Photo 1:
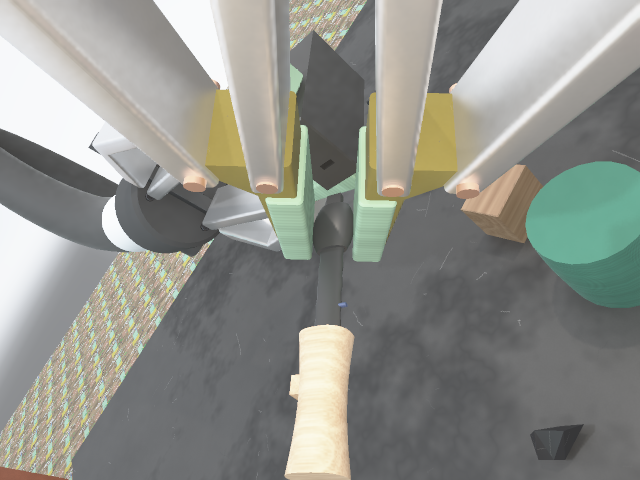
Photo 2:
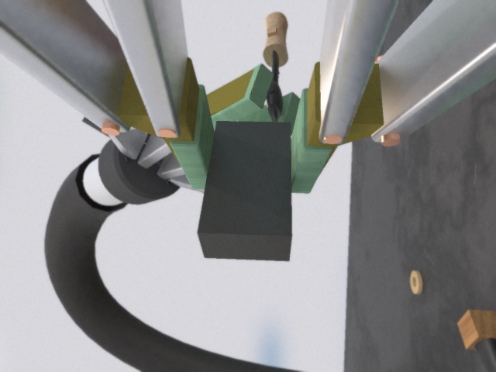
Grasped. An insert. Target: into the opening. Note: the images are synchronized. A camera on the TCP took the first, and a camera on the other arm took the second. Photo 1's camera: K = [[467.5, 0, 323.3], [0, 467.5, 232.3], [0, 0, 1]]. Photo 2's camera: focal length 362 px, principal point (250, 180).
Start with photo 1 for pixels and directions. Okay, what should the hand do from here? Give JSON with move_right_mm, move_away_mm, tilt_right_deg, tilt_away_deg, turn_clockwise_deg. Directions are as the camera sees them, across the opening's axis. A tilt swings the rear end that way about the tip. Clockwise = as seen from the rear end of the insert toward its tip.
{"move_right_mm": -3.4, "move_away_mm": -0.8, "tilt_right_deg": 0, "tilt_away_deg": 0, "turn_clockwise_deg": -19}
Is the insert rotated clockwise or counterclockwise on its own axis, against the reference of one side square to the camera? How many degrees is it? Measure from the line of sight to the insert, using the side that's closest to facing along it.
counterclockwise, 27°
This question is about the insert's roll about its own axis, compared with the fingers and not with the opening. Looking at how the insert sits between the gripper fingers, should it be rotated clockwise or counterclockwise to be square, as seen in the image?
Clockwise
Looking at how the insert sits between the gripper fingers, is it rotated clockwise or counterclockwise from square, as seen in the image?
Counterclockwise
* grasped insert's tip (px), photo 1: (335, 196)
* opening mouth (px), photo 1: (327, 164)
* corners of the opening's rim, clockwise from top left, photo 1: (319, 166), (330, 159), (335, 162), (324, 170)
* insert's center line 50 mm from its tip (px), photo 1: (326, 336)
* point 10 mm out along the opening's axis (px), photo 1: (325, 185)
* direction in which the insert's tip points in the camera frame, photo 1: [0.06, -0.79, 0.61]
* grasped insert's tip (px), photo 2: (273, 119)
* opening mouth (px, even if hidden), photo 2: (266, 137)
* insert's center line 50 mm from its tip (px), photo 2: (275, 56)
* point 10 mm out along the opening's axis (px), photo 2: (266, 121)
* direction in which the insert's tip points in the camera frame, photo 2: [-0.06, 0.78, -0.62]
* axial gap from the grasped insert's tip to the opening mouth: 13.6 mm
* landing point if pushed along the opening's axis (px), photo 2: (273, 140)
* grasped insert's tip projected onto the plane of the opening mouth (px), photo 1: (337, 167)
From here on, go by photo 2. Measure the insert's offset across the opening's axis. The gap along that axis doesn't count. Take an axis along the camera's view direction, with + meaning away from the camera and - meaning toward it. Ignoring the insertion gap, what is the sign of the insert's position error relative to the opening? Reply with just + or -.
+
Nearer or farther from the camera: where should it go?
nearer
